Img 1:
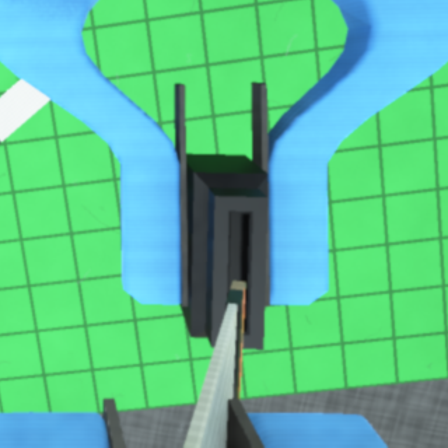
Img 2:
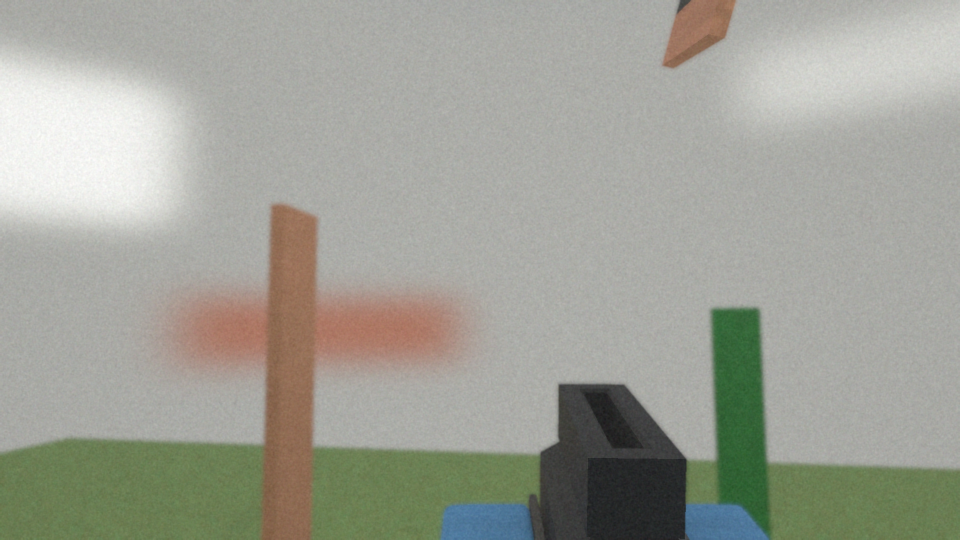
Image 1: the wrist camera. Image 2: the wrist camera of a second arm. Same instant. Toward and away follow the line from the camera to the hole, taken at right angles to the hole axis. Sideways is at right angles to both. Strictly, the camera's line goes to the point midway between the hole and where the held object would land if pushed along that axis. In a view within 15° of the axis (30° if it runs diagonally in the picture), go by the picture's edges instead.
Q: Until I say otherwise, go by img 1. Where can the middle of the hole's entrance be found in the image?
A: (239, 273)

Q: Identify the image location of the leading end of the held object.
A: (235, 358)

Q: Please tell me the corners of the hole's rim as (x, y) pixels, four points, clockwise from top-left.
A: (231, 213), (250, 214), (247, 332), (228, 332)

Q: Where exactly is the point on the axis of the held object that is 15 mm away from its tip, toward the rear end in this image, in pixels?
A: (224, 415)

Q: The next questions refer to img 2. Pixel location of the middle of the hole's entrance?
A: (609, 413)

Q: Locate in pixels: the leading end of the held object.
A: (688, 54)

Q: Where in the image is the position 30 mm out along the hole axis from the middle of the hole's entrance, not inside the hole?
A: (616, 7)

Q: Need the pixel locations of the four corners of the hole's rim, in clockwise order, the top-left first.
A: (582, 389), (606, 389), (646, 447), (613, 446)

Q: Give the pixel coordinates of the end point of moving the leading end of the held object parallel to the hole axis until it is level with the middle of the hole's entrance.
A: (679, 416)

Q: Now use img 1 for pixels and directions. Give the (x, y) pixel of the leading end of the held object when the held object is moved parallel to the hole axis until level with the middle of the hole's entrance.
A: (194, 266)

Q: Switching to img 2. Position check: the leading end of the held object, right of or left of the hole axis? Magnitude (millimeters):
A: 5 mm right

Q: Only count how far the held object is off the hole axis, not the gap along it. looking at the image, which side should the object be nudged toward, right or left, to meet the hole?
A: left

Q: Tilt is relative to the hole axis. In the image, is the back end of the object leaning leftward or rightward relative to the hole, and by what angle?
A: Rightward, 14°

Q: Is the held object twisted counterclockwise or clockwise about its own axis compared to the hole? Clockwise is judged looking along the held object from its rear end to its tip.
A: Clockwise

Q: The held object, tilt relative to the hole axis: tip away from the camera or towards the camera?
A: Away

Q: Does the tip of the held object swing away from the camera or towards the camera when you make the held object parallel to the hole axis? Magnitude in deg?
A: 4 deg towards

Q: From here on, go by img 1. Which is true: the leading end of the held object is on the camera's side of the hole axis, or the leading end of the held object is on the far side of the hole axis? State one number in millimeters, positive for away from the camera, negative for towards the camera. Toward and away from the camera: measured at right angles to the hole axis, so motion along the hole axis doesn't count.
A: -3
